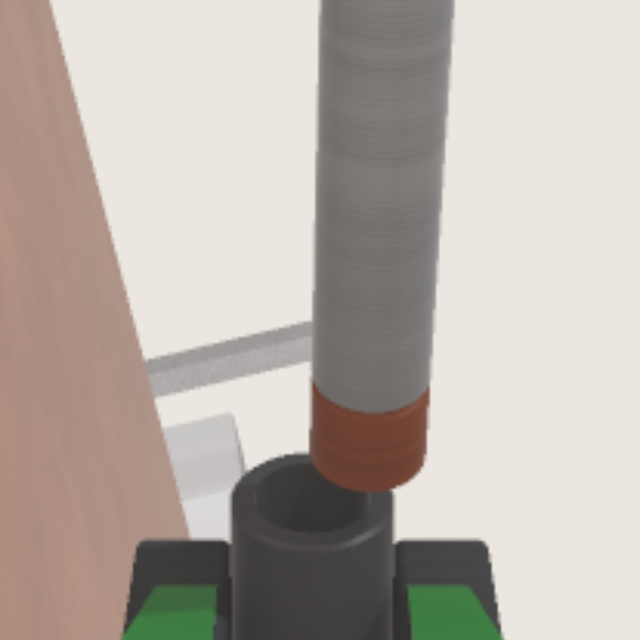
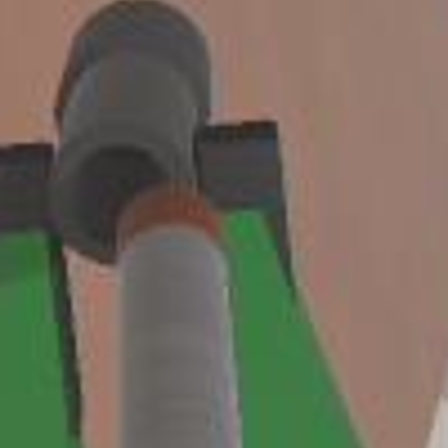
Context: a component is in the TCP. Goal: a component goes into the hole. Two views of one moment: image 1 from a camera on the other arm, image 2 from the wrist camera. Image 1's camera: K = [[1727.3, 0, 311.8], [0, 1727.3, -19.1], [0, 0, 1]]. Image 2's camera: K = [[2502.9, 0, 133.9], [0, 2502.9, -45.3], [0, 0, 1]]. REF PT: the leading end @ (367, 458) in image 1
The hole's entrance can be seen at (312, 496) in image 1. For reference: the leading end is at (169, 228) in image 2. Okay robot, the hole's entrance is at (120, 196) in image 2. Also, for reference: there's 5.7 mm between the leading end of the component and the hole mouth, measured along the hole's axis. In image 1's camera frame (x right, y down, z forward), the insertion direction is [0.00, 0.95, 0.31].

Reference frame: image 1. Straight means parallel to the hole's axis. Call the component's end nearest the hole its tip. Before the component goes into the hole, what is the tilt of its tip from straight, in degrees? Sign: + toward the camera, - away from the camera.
-10°
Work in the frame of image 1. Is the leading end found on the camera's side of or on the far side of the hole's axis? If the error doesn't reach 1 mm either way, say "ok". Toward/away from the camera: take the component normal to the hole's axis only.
Camera's side
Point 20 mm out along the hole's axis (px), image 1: (312, 304)
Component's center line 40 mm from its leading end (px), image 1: (383, 79)
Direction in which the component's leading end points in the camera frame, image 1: [-0.02, 0.88, 0.47]
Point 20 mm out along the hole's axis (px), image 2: (112, 250)
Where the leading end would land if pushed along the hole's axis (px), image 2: (170, 213)
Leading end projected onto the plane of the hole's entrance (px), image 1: (366, 511)
